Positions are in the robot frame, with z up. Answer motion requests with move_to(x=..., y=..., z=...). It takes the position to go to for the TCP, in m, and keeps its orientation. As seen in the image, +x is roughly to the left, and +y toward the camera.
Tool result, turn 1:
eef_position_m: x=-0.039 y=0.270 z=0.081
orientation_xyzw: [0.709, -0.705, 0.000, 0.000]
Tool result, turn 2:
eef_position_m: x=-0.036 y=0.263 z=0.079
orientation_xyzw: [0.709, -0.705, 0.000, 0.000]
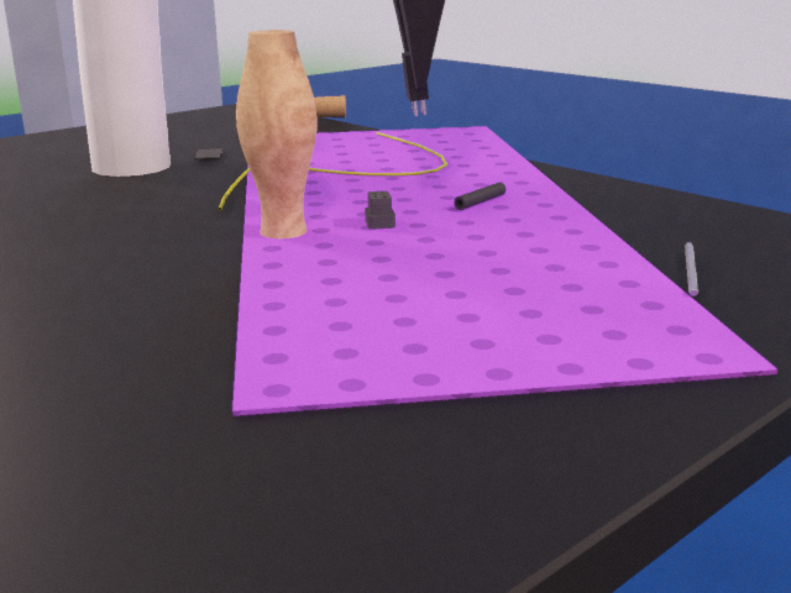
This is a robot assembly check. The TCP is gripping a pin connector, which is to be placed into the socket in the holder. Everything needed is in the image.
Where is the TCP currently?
x=-0.036 y=0.263 z=0.079
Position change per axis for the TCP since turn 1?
x=0.003 y=-0.007 z=-0.002
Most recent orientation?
[0.709, -0.705, 0.000, 0.000]
